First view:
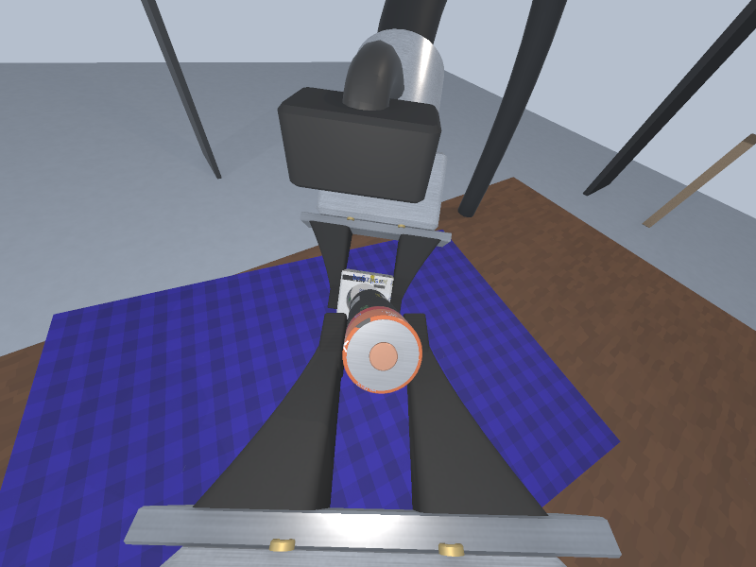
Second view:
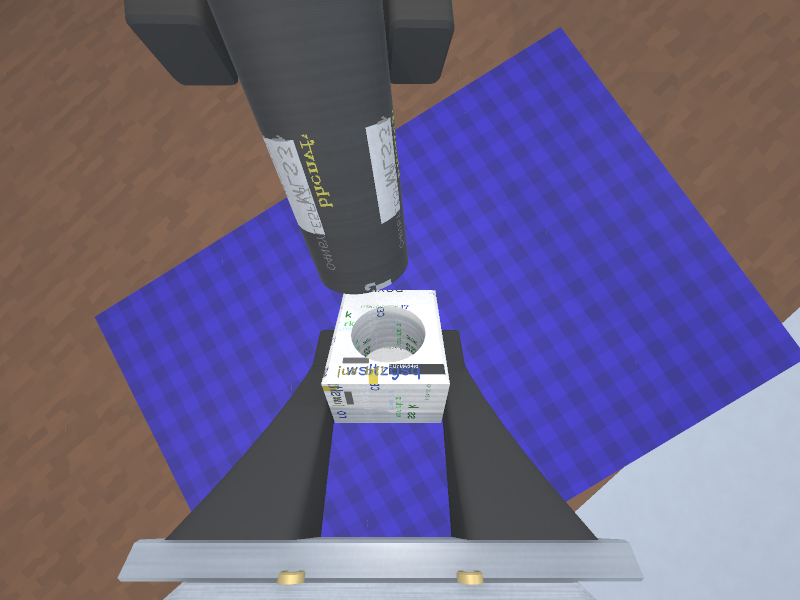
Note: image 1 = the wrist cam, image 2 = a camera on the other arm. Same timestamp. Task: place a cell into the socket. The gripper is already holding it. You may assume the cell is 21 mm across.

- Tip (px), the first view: (369, 308)
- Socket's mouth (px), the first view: (363, 300)
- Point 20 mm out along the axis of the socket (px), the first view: (360, 307)
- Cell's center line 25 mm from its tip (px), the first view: (372, 318)
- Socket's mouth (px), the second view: (388, 331)
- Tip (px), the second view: (364, 264)
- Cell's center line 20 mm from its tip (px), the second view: (342, 177)
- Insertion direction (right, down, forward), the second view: [0.00, 0.75, 0.66]
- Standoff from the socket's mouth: 24.5 mm
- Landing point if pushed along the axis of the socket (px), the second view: (371, 334)
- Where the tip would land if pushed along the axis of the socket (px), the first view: (371, 300)
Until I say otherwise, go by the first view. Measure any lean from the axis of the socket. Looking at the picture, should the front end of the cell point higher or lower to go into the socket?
higher
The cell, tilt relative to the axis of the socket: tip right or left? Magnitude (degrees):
Left, 6°
